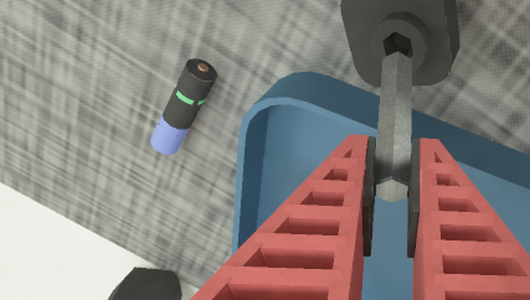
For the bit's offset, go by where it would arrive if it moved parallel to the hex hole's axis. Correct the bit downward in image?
Yes
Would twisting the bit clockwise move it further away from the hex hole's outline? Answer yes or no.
Yes
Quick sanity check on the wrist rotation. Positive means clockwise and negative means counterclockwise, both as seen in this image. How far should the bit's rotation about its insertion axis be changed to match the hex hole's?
-15°
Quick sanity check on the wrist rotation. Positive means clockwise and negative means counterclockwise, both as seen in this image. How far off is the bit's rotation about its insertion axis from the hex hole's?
15°
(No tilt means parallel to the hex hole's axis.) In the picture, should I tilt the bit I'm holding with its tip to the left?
No
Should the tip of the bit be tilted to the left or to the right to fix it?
The tip should be tilted to the right.
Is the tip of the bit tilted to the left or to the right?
The tip is tilted to the left.
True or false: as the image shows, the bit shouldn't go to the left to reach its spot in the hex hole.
False
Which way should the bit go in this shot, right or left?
It should go left.
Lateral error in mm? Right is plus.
3.4 mm
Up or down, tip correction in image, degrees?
Down 13°
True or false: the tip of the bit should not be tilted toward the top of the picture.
True
